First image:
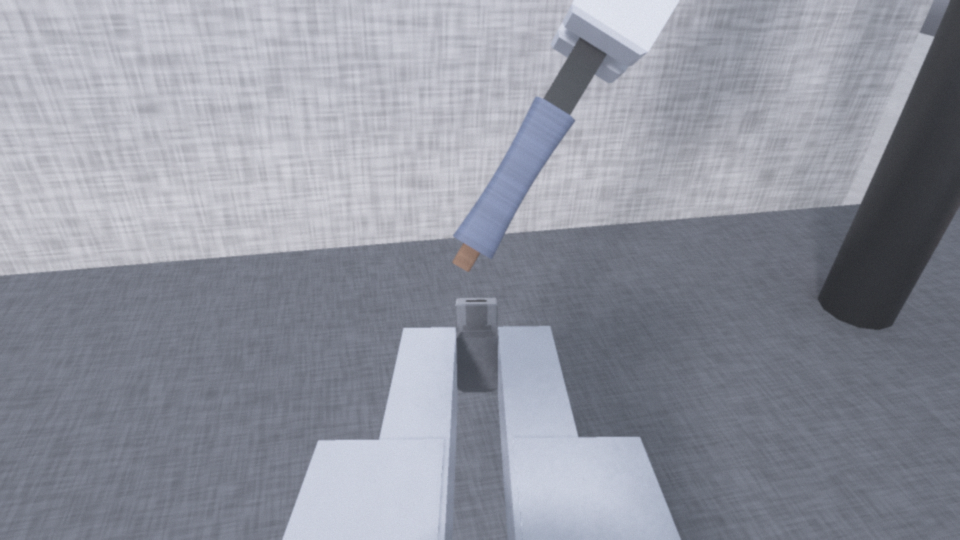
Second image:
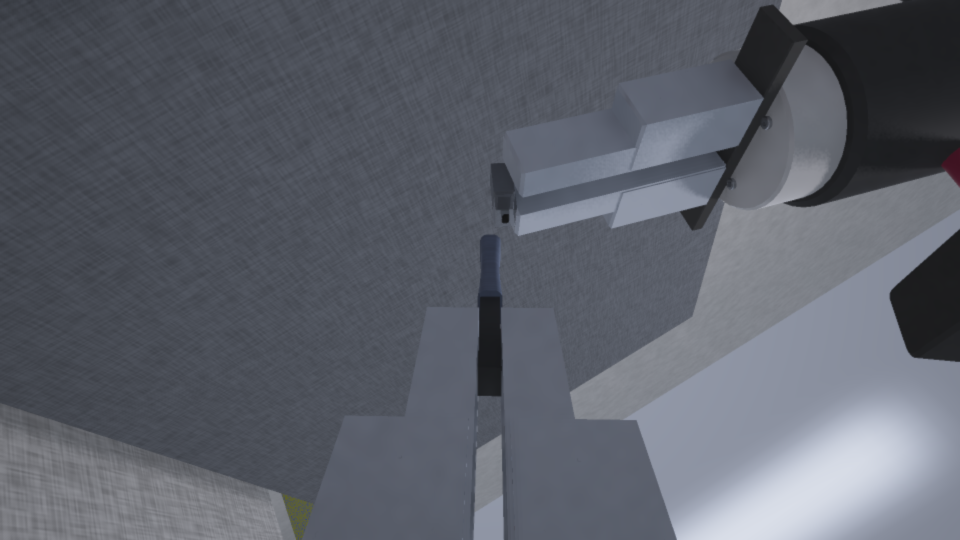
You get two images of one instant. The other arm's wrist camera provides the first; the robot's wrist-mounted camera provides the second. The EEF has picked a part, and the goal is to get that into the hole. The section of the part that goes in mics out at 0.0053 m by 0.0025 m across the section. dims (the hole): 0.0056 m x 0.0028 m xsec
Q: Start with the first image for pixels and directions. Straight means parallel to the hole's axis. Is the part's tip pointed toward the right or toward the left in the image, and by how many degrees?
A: Toward the left, 31.9°
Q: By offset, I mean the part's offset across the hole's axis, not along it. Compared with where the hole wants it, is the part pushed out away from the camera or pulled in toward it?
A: Pushed out
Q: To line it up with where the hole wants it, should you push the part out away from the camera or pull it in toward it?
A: Pull in
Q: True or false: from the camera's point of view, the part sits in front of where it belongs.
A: False
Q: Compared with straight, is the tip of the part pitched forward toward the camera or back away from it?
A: The tip is pitched forward toward the camera.
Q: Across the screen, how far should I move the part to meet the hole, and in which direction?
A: 4.0 mm to the right
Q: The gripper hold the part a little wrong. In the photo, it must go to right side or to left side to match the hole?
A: Right side
